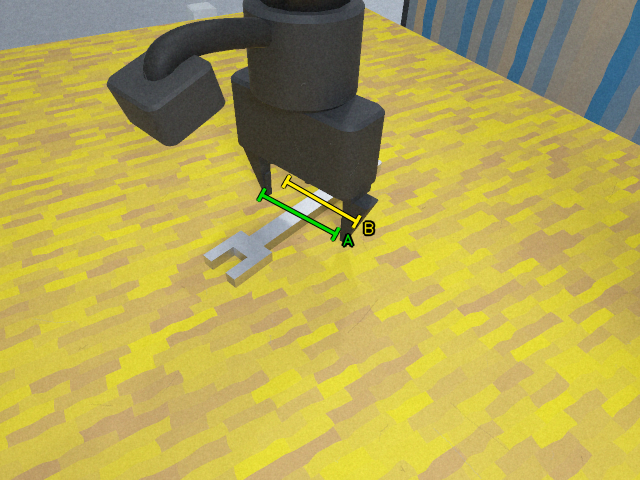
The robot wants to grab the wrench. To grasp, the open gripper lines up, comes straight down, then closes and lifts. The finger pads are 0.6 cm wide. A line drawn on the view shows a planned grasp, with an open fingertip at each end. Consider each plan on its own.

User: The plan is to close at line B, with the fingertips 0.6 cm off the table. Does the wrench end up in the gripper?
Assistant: Yes.

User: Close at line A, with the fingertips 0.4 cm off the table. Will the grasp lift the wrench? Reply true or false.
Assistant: true

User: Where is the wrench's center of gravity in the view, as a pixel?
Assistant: (301, 214)
